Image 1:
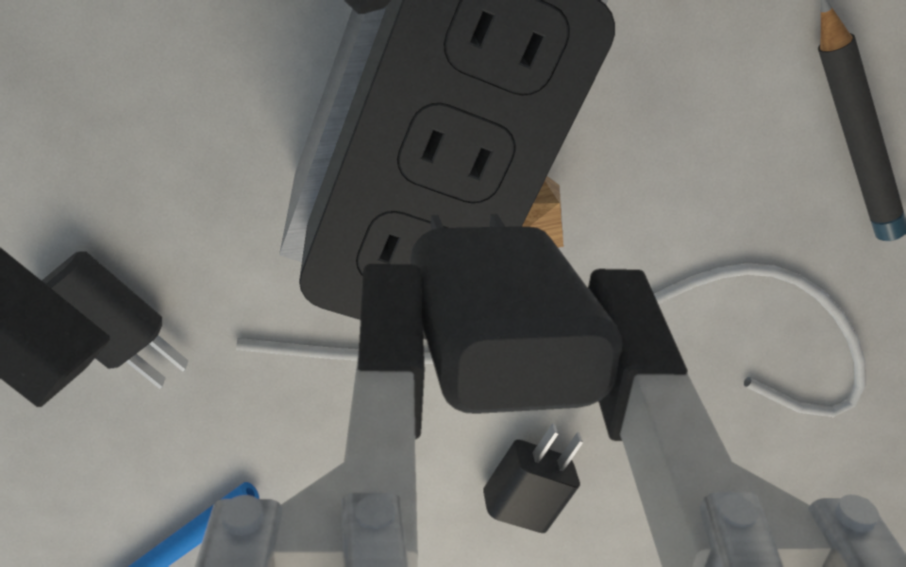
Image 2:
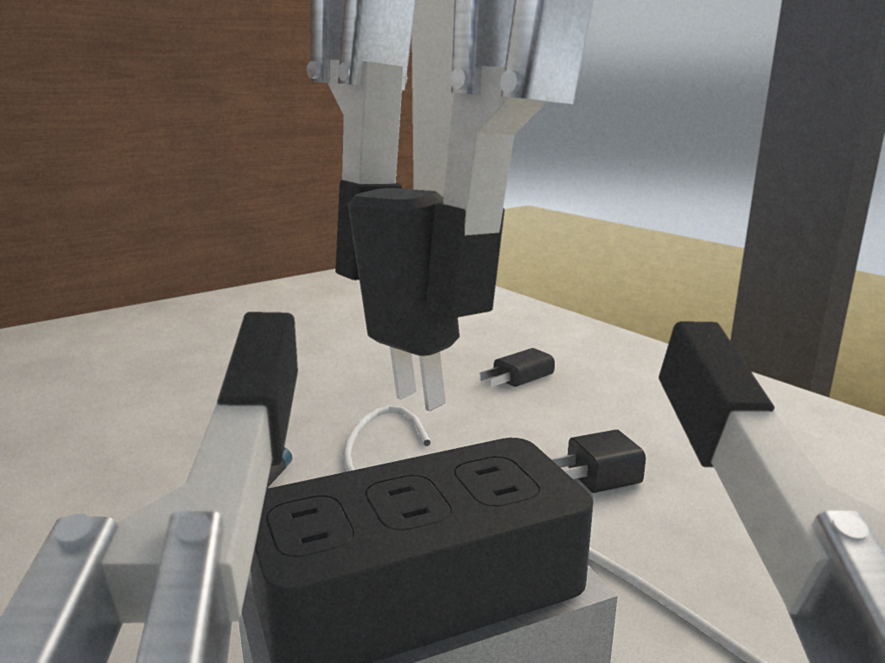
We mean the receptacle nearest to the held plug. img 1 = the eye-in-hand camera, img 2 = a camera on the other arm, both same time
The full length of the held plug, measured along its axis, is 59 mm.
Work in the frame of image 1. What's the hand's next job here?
Swing the held plug's tail end 5° left and 3° away from the camera, pivoting on its tip. Turn it 20° clockwise, as seen from its tail end. Shift the held plug 2.7 mm right and 3.8 mm towards the camera. Then guide it straight in.

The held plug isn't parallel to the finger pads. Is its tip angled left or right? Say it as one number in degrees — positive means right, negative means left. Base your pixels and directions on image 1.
-6
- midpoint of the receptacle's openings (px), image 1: (456, 154)
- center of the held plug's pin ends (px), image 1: (463, 227)
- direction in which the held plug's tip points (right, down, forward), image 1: [-0.17, -0.42, 0.89]
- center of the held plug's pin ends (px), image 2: (421, 401)
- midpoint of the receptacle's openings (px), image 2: (407, 500)
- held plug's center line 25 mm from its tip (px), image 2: (410, 319)
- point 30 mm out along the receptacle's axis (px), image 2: (406, 410)
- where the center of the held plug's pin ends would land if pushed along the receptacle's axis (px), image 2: (421, 497)
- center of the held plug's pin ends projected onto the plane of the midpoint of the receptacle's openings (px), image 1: (449, 171)
